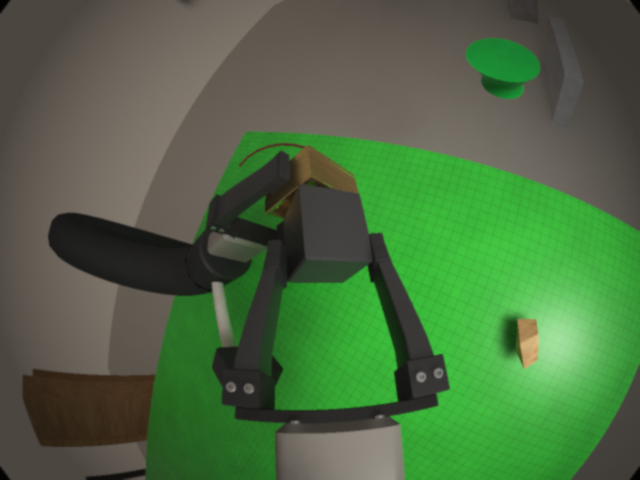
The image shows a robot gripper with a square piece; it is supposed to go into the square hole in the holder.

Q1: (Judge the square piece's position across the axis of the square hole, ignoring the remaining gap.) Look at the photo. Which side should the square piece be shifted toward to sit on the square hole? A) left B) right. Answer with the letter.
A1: A
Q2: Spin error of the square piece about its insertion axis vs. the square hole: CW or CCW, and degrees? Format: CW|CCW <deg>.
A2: CCW 24
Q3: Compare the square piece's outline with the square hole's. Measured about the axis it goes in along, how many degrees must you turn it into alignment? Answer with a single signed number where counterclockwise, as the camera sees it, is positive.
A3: -24 degrees
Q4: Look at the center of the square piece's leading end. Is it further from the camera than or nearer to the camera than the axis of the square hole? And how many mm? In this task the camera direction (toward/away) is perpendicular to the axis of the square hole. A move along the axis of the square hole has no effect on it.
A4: 4.2 mm nearer
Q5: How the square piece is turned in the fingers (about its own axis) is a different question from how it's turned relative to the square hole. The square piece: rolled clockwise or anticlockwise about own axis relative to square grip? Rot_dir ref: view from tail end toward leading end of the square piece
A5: clockwise
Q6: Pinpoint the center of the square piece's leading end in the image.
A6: [319, 205]
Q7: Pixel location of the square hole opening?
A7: [313, 208]
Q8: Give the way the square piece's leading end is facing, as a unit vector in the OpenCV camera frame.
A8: [-0.11, -0.89, 0.45]
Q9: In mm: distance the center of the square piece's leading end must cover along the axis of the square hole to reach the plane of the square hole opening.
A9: 1.0 mm
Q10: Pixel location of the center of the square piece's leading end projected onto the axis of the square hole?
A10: [313, 209]
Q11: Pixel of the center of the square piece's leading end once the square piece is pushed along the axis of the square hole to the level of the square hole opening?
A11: [319, 204]
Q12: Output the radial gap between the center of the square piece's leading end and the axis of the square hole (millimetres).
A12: 6.0
